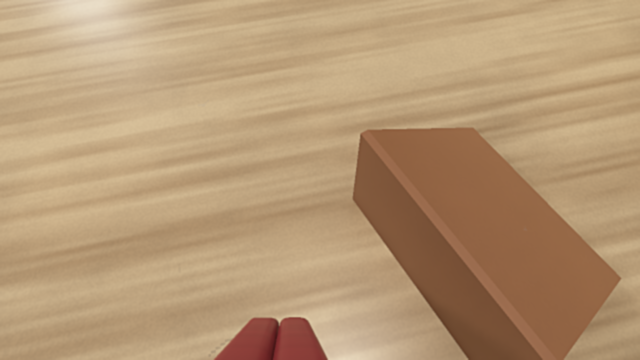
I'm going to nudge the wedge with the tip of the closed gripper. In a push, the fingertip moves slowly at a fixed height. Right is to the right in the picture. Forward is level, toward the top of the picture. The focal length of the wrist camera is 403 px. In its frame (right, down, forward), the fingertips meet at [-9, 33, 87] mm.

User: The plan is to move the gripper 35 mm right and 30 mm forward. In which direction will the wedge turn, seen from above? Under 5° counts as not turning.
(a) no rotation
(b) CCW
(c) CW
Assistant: c

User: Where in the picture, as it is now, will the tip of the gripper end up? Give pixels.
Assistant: [424, 206]
